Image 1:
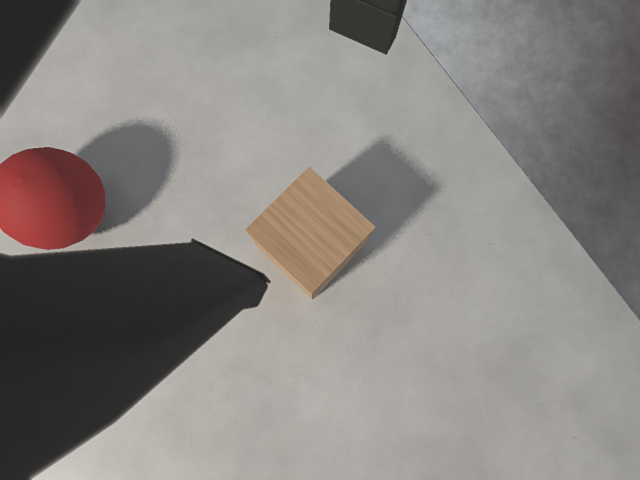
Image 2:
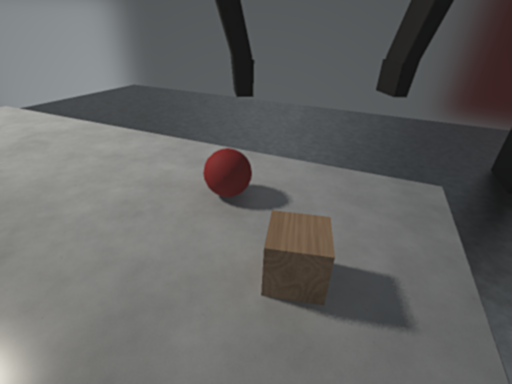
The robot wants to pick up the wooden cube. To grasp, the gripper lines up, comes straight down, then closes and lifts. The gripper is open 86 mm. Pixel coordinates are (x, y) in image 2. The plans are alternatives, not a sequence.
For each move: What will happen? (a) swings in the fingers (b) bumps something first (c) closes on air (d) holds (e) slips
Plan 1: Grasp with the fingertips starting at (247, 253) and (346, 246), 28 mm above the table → d
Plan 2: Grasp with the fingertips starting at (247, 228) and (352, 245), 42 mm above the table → d
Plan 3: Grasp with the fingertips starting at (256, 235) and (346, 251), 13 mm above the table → d
